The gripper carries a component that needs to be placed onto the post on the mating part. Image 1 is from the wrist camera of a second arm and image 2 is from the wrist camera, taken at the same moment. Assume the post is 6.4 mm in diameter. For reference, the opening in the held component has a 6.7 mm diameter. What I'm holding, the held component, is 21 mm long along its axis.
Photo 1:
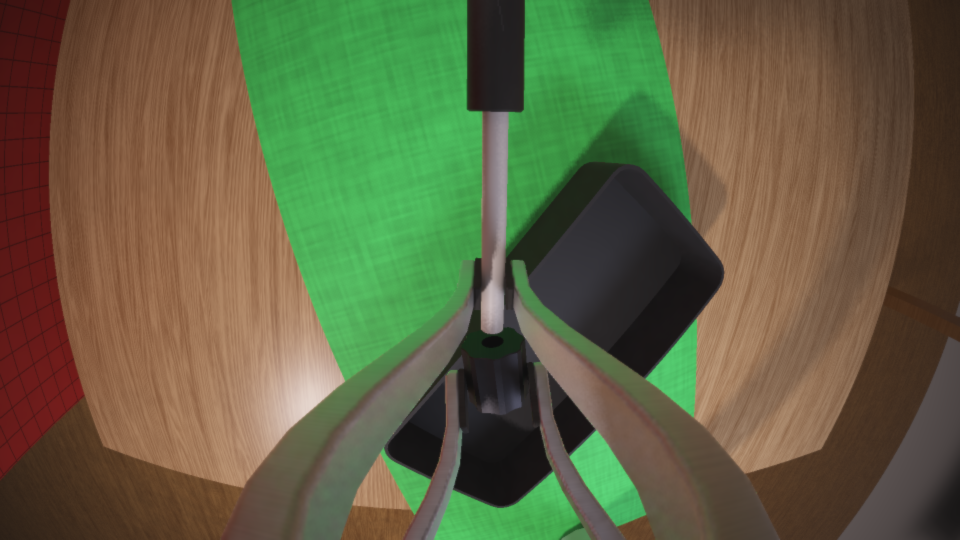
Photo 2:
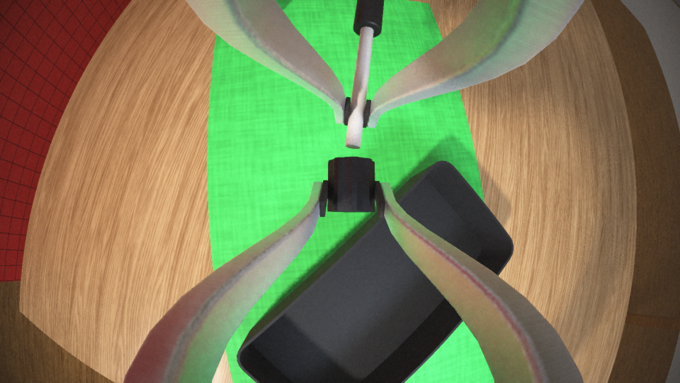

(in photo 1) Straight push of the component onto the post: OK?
No. Tilt the component's back end 7 degrees to the left, pivoting on its leading end. Shift the component 2 mm toward the viewer. Then slide it straight on.
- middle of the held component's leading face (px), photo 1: (492, 341)
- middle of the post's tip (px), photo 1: (492, 328)
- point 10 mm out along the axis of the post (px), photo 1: (491, 356)
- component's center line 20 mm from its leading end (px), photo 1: (498, 393)
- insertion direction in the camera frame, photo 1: [0.00, -0.92, -0.38]
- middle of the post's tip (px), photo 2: (352, 146)
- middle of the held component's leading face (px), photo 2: (351, 161)
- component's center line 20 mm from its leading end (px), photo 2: (351, 209)
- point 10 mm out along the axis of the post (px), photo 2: (349, 170)
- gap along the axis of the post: 6 mm
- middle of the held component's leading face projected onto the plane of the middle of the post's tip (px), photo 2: (353, 147)
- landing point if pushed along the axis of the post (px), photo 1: (493, 325)
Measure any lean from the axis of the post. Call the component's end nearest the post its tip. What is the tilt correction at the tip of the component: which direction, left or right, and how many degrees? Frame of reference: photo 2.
Right, 7°
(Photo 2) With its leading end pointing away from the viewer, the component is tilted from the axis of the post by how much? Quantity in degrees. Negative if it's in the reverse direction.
+1
